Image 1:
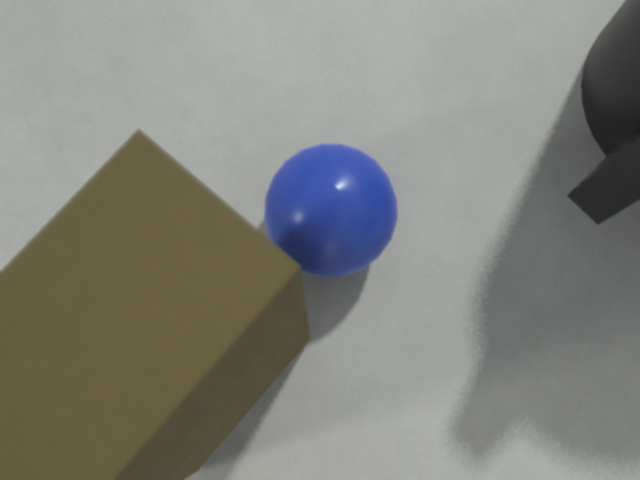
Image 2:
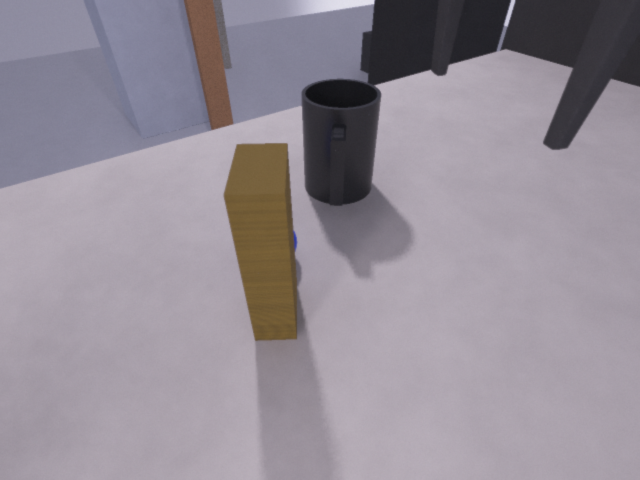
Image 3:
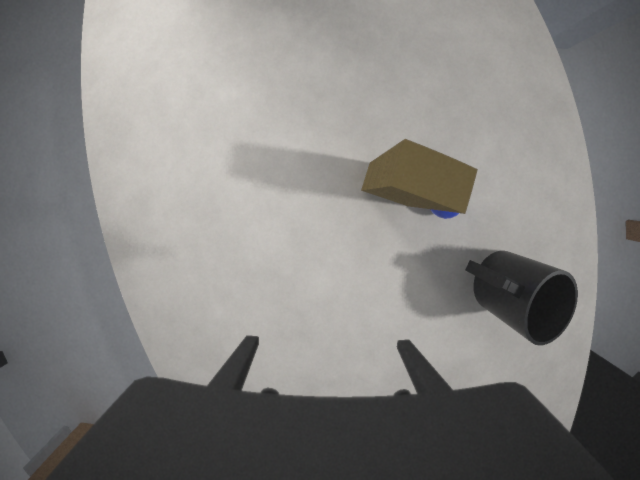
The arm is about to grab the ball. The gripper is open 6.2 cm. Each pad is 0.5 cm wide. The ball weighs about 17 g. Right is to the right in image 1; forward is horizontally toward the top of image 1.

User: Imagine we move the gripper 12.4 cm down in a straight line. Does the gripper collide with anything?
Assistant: No.
